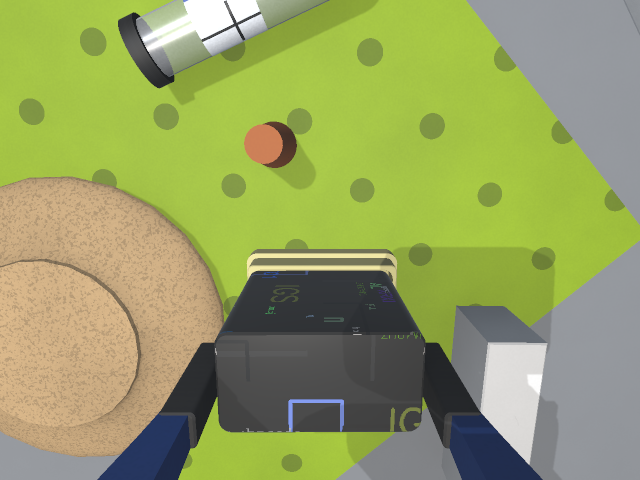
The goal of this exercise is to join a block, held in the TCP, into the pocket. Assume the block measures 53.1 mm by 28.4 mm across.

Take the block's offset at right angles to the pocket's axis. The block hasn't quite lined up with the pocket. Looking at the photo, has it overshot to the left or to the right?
It has overshot to the left.

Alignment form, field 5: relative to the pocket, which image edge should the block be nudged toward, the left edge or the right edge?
Right edge

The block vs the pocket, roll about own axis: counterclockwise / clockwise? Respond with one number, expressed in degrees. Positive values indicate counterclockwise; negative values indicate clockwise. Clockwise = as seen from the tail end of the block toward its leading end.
0

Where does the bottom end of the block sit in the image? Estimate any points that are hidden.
(319, 305)

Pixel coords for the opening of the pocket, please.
(322, 305)

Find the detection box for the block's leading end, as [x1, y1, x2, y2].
[250, 271, 387, 338]

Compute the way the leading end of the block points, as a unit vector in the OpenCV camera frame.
[-0.01, -0.21, 0.98]

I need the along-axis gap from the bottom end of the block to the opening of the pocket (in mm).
0 mm

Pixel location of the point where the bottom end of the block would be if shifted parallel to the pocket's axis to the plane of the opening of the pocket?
(319, 305)
